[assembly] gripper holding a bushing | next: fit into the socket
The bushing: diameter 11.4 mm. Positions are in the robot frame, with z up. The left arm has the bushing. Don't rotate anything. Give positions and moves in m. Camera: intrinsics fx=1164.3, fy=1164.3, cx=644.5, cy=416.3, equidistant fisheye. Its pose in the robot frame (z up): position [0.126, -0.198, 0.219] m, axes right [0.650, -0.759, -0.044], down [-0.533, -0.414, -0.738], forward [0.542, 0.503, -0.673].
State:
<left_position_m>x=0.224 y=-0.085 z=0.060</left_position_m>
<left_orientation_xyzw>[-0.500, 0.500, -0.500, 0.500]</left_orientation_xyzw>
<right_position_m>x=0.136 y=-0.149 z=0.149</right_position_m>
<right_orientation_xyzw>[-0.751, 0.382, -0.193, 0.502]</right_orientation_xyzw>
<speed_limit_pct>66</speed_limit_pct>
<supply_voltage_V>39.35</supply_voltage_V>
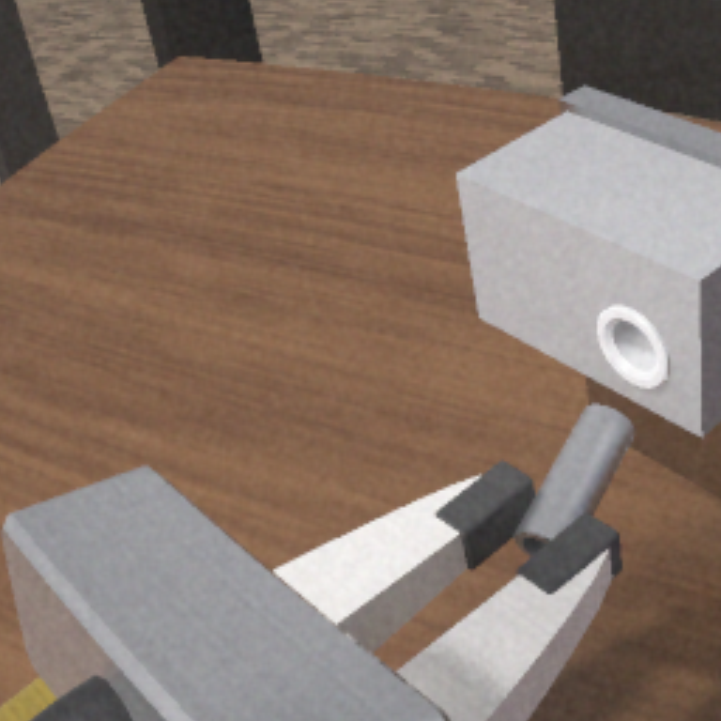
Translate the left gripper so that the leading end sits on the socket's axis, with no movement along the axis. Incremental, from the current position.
x=0.000 y=0.002 z=0.011
